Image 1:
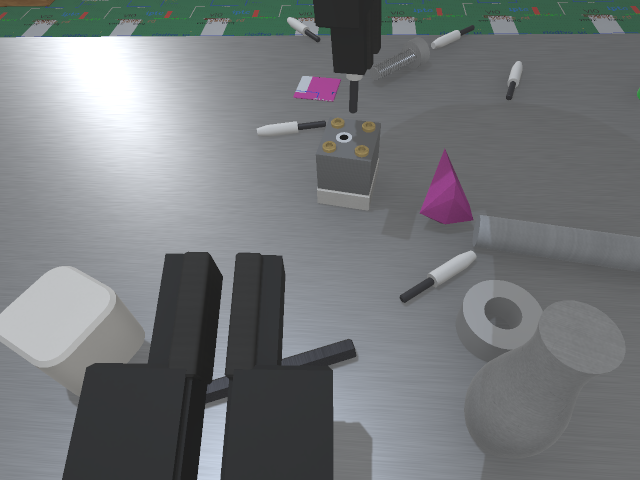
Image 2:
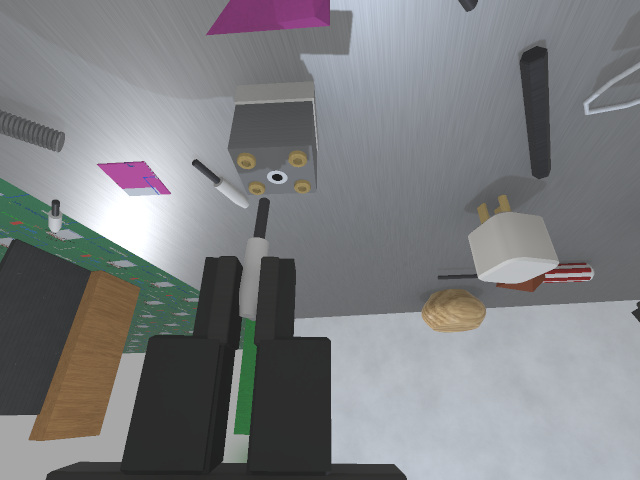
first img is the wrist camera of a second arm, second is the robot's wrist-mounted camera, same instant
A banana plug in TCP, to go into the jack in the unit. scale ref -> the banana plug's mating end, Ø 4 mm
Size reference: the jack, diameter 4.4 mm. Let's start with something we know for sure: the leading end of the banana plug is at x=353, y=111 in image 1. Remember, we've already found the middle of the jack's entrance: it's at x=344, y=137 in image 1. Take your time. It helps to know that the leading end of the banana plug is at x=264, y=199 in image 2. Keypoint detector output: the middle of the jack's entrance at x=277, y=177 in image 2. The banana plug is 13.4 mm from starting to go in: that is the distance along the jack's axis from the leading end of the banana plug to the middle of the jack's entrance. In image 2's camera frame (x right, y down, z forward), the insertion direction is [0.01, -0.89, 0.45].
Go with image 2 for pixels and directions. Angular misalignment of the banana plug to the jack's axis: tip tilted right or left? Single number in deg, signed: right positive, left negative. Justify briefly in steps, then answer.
Tip at x=264, y=199
30 mm back along its center line: x=253, y=274
If it were straight, that would be at x=257, y=275
The difference has a component of 3.8 px left
At about 3.13 px/mm, that's 3.8 / 3.13 = 1.2 mm
Its tail end leans asin(1.2 / 30) = 2° that way, so its tip points right
Answer: 2
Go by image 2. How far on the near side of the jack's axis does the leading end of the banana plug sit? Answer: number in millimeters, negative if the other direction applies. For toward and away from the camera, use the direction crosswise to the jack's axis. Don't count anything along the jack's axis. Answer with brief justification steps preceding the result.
Image 2: tip at x=264, y=199, jack at x=277, y=177
Image 1: tip at x=353, y=111, jack at x=344, y=137
Let g be the gap along the axis, d the offset away from image 2's camera, and s the offset to the right in image 2
s ≈ -3.9 mm
In image 2 it looks 8.5 mm out along the axis: 0.77 g + 0.63 d + 0.01 s = 8.5
In image 1 it looks 4.3 mm across the axis (right is positive): -0.89 d - 0.45 s = 4.3
Solving: g = 13.4 mm, d = -2.9 mm
Answer: 2.9
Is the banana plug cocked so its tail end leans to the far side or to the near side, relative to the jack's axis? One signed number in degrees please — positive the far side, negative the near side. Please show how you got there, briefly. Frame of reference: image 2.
If it were straight, the banana plug would be seen about 55° from end-on
It's seen about 55° from end-on
Its tail end leans 55 - 55 = 0°
Answer: 0
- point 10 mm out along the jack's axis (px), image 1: x=344, y=120
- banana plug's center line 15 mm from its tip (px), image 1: x=354, y=82
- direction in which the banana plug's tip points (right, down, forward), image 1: [0.02, 0.65, 0.76]
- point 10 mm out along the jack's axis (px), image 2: x=275, y=197
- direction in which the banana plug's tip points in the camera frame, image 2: [0.04, -0.89, 0.46]
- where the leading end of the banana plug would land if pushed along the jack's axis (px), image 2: x=267, y=171
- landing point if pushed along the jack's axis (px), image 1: x=352, y=134
